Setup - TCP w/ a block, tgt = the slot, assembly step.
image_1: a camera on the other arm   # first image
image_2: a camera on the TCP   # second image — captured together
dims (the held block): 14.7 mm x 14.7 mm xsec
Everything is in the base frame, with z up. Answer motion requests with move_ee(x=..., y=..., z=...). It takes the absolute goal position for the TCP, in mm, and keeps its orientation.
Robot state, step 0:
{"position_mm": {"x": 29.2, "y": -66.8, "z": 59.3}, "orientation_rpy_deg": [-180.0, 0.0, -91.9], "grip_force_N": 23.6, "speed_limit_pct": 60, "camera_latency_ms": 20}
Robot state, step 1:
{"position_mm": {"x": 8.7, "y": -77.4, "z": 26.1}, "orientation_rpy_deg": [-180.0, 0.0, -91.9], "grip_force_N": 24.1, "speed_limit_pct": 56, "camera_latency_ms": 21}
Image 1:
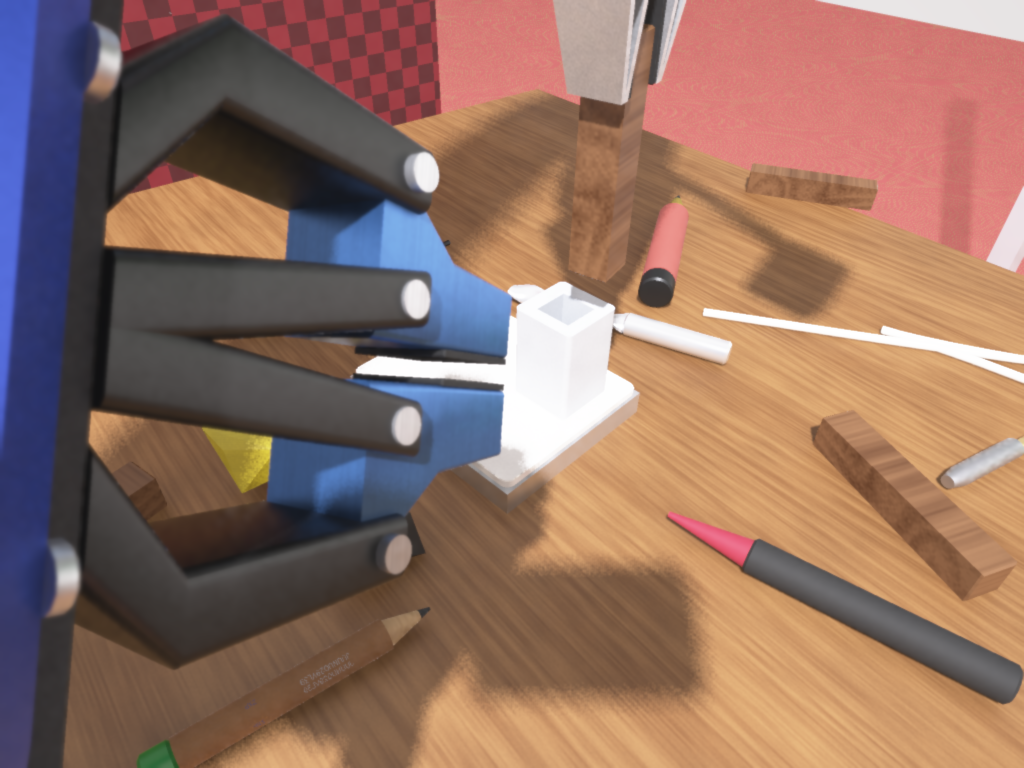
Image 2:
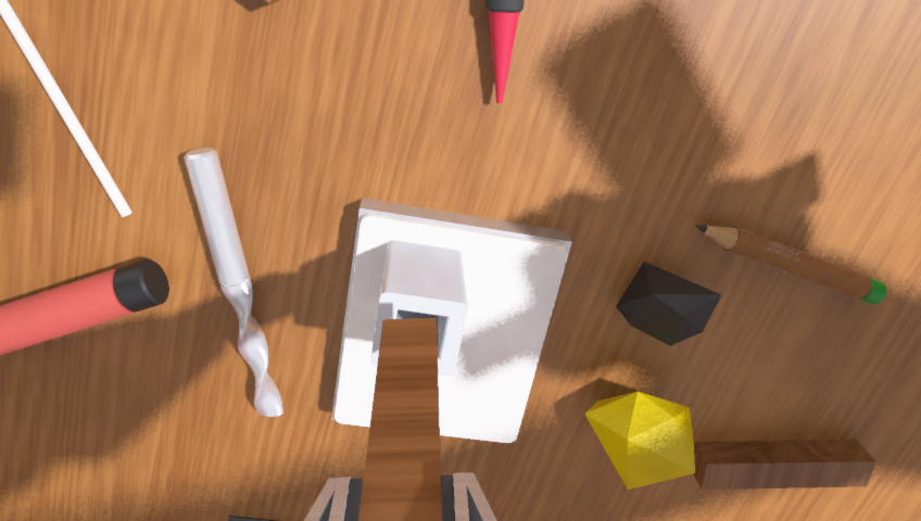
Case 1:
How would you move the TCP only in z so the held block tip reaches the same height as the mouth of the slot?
move_ee(x=8.7, y=-77.4, z=6.7)
